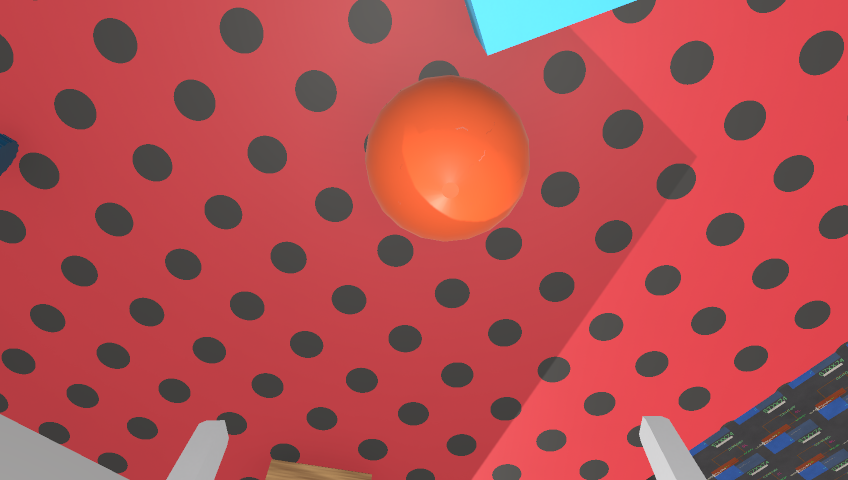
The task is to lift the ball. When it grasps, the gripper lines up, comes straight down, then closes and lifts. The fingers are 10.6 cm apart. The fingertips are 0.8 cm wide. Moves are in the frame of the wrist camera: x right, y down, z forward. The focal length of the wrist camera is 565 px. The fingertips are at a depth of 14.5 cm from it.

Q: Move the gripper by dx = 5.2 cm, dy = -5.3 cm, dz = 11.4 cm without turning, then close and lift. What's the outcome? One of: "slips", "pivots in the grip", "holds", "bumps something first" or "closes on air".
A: bumps something first

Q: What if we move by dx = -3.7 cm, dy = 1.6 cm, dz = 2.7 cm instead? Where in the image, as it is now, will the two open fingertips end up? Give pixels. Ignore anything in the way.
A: (135, 451) and (482, 448)

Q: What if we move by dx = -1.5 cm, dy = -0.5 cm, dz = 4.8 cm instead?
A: (230, 366) and (541, 363)

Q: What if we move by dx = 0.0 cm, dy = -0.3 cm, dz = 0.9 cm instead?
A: (238, 408) and (627, 404)

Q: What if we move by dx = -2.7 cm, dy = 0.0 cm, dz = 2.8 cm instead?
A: (169, 398) and (515, 394)
